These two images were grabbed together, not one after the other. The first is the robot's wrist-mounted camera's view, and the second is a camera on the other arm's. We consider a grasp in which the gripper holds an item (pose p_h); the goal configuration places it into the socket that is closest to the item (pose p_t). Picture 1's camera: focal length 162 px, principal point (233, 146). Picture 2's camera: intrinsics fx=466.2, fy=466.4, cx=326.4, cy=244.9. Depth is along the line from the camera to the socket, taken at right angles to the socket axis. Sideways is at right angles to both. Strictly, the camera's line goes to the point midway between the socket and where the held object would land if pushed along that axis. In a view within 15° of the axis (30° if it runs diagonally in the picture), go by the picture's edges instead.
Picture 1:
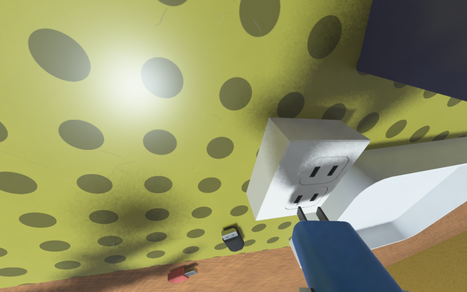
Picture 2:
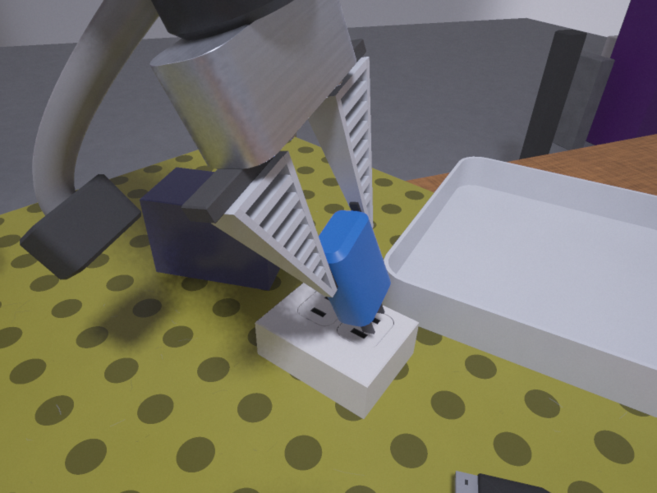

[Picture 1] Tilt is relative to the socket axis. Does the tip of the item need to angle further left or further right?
Further left

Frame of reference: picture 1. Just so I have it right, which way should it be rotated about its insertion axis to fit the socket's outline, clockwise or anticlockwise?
Clockwise

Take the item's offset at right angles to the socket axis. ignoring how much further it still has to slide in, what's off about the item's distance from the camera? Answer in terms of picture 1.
it's too far

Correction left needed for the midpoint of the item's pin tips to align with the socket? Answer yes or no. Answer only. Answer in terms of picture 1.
no

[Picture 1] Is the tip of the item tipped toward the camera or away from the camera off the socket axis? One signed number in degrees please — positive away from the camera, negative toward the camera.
+21
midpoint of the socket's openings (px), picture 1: (306, 198)
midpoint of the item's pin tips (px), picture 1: (307, 209)
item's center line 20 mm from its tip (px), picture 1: (322, 236)
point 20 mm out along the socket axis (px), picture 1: (326, 227)
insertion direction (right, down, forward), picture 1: [-0.22, -0.59, 0.78]
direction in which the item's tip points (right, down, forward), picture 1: [0.02, -0.37, 0.93]
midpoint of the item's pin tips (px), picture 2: (374, 322)
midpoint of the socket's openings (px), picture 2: (365, 326)
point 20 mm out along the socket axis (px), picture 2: (368, 296)
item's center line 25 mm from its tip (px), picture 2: (360, 289)
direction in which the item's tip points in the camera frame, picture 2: [0.32, 0.72, 0.62]
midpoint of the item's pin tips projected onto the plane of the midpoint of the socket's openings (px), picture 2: (373, 330)
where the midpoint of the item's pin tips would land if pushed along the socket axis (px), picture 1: (303, 202)

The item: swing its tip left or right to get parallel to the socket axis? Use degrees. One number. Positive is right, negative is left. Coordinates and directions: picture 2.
-19

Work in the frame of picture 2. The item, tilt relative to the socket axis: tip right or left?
right

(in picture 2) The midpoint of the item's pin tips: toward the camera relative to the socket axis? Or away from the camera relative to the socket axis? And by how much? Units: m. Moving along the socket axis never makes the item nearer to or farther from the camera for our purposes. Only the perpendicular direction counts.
0.0022 m toward
